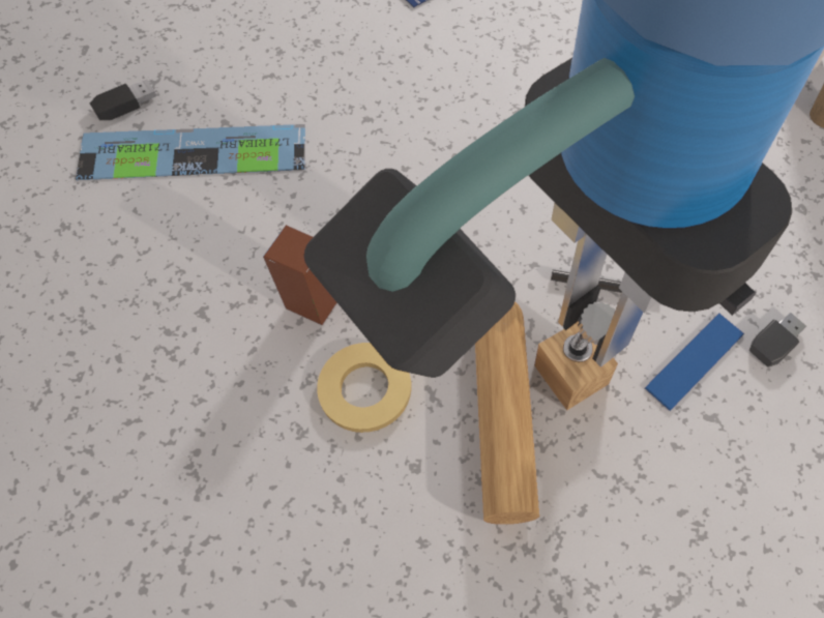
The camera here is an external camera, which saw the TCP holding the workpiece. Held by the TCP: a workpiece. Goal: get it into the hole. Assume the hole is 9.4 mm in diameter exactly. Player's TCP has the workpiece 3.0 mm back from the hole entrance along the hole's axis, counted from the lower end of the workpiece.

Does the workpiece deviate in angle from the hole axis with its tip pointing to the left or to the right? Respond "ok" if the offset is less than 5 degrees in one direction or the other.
Left
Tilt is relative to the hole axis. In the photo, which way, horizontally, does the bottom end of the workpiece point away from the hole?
Left
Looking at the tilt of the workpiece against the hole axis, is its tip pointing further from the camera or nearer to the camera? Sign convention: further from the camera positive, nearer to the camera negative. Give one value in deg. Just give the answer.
6
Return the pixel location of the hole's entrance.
(578, 347)
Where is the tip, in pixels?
(578, 342)
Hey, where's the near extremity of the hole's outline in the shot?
(575, 355)
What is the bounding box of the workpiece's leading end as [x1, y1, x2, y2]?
[570, 335, 585, 350]
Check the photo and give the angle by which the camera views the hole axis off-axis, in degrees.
26 degrees
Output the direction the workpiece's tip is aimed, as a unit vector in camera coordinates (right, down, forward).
[-0.21, 0.28, 0.94]
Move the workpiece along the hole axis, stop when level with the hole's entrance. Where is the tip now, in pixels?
(577, 345)
